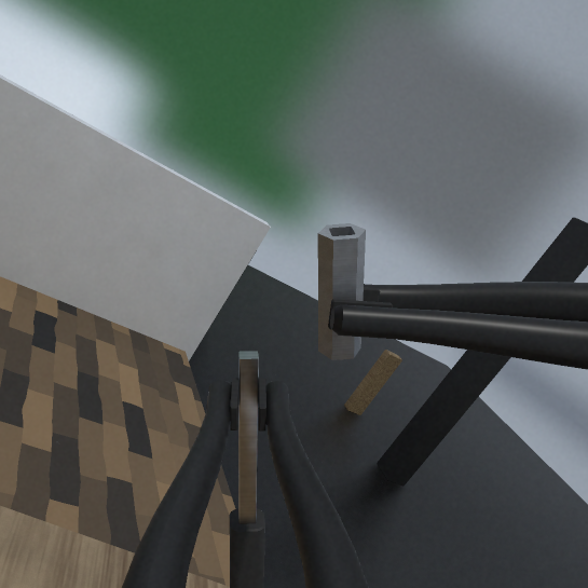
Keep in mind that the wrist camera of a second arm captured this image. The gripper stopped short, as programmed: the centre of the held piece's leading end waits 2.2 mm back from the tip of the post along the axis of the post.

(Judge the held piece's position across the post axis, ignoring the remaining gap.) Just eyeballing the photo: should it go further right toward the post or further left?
It should go further left.
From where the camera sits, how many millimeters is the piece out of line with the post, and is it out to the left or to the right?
29.5 mm, to the right
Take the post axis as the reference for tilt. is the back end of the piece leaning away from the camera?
no
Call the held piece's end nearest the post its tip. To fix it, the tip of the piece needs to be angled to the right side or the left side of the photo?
It needs to be angled to the left side.
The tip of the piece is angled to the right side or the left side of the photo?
It is angled to the right side.
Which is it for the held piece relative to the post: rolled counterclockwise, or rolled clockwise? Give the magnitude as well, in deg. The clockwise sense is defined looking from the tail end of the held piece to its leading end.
1 deg clockwise
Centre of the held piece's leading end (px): (339, 350)
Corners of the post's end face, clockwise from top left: (238, 351), (257, 351), (259, 358), (239, 359)
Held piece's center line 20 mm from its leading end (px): (340, 294)
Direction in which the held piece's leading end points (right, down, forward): [0.07, 0.84, 0.53]
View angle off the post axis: 66 deg
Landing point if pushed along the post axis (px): (339, 356)
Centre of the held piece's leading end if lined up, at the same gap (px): (248, 348)
